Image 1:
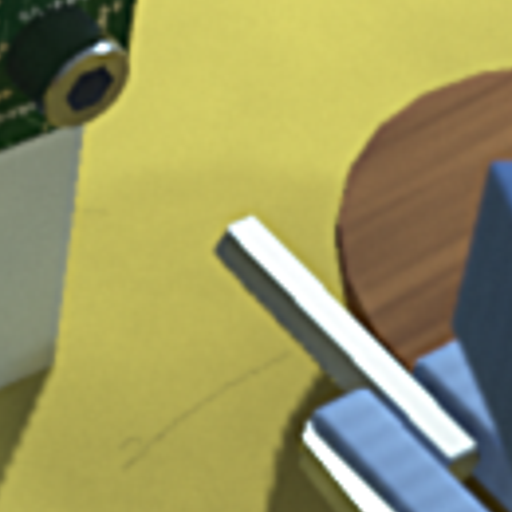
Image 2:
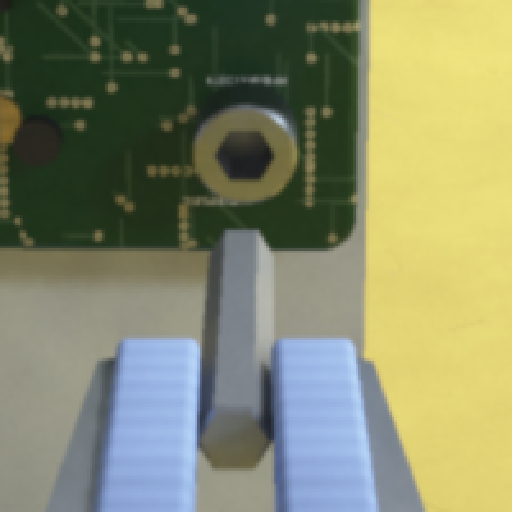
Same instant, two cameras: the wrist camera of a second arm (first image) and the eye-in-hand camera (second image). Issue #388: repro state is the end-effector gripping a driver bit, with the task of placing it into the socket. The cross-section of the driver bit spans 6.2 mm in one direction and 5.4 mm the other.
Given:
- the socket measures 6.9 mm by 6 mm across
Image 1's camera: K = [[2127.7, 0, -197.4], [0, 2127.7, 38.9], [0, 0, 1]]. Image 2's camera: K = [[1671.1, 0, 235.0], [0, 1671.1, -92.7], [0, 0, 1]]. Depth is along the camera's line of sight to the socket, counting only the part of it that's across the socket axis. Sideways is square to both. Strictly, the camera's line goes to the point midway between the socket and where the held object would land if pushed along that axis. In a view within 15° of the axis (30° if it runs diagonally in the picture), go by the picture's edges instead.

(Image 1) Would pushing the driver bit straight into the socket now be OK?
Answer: Yes. It's lined up and straight, so slide it straight in.
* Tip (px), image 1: (234, 238)
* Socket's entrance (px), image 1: (89, 88)
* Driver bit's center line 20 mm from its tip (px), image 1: (358, 367)
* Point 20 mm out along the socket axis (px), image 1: (195, 199)
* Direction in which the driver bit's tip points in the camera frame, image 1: [-0.48, -0.58, 0.66]
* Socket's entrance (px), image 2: (244, 155)
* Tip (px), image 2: (241, 254)
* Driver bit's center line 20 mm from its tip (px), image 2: (237, 352)
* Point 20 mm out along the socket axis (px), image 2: (241, 227)
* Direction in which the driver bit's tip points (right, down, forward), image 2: [0.02, -0.21, 0.98]
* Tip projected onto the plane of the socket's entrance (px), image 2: (245, 155)
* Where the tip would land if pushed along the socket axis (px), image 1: (90, 88)

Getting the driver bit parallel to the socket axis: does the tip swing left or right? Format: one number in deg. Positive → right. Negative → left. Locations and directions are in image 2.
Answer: 0.0
